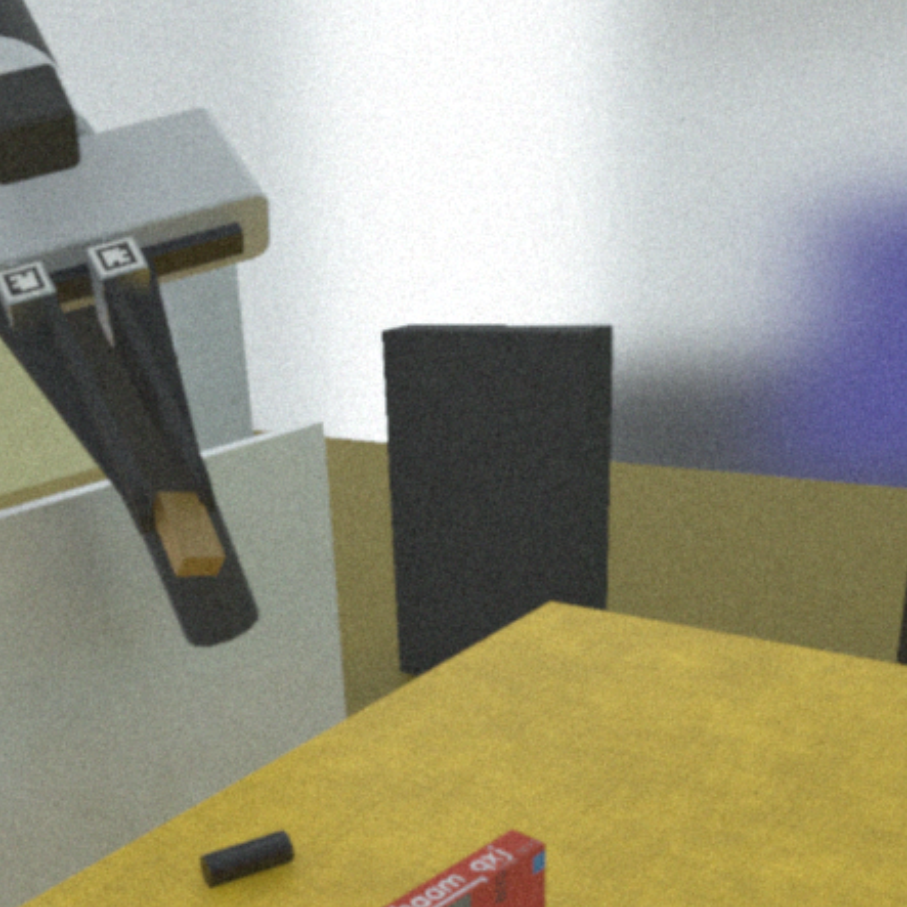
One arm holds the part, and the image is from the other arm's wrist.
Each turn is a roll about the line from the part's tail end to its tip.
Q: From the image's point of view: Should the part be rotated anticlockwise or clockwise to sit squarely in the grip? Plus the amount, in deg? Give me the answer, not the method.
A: 23° anticlockwise
